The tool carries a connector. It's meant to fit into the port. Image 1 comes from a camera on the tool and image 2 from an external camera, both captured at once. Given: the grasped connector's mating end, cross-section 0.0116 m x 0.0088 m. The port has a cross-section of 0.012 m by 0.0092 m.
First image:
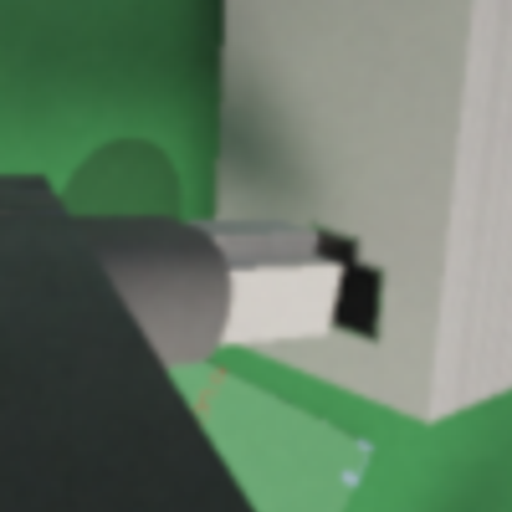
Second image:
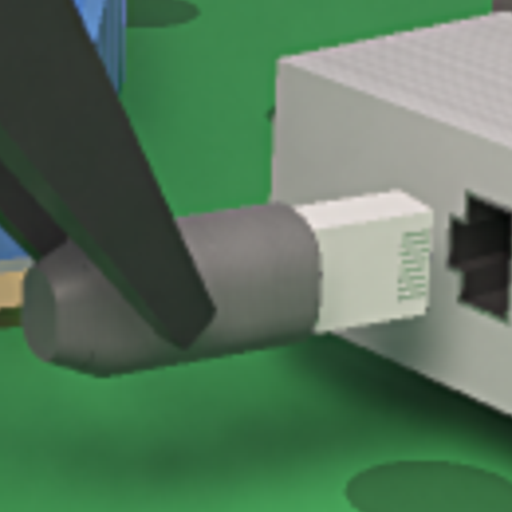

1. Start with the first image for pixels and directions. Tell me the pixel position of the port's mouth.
(330, 289)

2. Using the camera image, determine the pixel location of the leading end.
(288, 281)

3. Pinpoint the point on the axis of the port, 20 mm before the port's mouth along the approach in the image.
(184, 336)

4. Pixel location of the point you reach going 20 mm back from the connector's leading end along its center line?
(133, 292)

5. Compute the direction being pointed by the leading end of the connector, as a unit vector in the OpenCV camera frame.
[0.79, -0.05, 0.61]

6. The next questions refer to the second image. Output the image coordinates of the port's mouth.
(487, 257)

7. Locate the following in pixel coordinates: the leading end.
(414, 251)

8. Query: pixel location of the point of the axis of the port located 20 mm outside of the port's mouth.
(347, 294)

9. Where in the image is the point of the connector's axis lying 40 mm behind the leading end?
(78, 308)

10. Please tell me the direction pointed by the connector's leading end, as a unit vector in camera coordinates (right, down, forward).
[0.89, -0.15, 0.43]

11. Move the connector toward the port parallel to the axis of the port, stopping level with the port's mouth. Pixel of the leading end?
(469, 237)

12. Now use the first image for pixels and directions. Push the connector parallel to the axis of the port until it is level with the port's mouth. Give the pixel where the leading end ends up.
(343, 264)

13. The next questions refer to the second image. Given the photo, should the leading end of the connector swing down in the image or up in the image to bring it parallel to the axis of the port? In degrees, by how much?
up, 4 deg

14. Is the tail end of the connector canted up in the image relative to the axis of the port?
yes

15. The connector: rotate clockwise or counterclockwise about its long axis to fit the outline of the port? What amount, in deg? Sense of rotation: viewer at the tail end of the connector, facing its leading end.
counterclockwise, 1 deg

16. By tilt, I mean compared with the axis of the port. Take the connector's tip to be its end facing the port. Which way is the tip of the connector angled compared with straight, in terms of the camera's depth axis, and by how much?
Toward the camera, 9°

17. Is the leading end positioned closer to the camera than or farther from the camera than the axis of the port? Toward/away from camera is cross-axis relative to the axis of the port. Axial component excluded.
farther

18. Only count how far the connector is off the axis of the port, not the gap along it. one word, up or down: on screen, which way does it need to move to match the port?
down

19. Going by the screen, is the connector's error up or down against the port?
The error is up on the screen.

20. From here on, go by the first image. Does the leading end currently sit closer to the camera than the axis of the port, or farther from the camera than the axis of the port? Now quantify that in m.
closer, 0.003 m

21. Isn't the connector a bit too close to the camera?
Yes

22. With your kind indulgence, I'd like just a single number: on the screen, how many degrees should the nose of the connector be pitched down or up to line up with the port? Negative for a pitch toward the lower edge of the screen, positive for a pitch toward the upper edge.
+9°
